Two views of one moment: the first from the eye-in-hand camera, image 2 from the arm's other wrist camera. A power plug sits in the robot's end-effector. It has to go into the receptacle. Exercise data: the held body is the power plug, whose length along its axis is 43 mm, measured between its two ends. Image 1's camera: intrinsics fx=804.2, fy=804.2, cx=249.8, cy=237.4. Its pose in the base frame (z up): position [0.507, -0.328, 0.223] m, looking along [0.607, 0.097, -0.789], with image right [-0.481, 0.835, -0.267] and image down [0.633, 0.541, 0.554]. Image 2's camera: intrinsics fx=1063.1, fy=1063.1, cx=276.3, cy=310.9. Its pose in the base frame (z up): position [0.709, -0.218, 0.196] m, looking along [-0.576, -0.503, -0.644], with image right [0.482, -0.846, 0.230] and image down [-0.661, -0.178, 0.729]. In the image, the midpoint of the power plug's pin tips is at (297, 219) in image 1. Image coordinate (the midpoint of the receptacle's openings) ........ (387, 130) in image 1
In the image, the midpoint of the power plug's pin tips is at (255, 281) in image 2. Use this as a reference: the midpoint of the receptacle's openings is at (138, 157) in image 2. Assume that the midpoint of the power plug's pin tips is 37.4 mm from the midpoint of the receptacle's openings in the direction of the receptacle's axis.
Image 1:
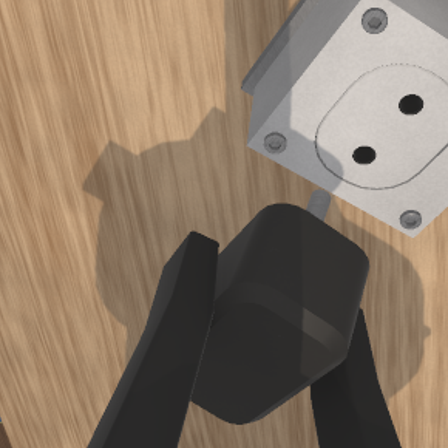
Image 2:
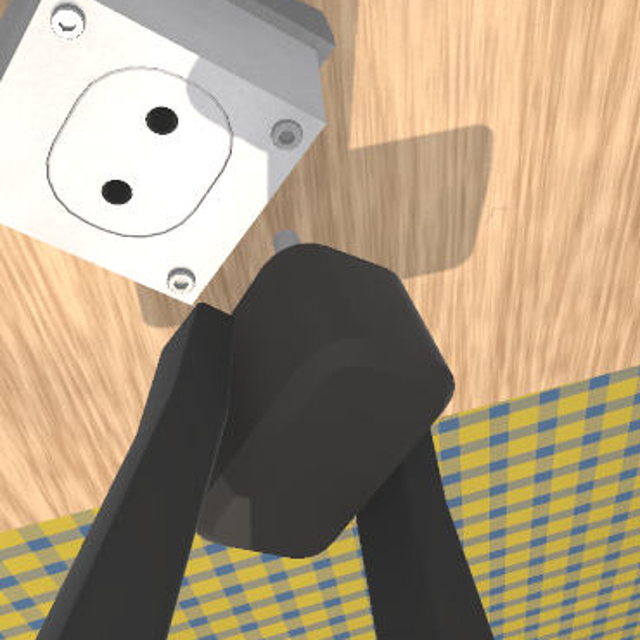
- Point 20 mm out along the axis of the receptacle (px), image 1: (391, 178)
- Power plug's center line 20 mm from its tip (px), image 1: (274, 282)
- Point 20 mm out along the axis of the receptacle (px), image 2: (132, 219)
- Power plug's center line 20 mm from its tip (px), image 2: (285, 360)
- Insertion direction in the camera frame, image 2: [-0.04, -0.66, 0.75]
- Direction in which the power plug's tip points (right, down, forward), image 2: [-0.24, -0.63, 0.74]
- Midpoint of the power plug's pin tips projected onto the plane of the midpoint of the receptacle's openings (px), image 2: (251, 158)
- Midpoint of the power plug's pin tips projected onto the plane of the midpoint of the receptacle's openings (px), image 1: (302, 124)

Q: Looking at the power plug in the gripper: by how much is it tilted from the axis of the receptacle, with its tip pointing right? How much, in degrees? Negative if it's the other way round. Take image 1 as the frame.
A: +12

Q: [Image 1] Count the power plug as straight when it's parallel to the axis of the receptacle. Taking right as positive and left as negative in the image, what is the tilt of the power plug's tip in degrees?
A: 12°

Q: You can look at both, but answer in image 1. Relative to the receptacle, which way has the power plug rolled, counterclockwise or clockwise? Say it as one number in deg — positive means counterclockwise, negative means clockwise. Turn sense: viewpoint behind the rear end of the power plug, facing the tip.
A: 0

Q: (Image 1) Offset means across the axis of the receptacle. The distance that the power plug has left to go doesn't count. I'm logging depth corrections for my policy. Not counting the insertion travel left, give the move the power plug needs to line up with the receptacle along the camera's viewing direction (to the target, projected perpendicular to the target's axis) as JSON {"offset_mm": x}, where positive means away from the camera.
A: {"offset_mm": 3}

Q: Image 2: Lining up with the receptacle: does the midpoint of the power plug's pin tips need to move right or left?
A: Left

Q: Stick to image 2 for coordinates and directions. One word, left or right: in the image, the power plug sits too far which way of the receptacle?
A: right

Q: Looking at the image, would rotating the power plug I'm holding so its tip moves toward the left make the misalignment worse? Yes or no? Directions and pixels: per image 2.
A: Yes

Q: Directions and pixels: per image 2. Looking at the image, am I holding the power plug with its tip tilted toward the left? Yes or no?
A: Yes
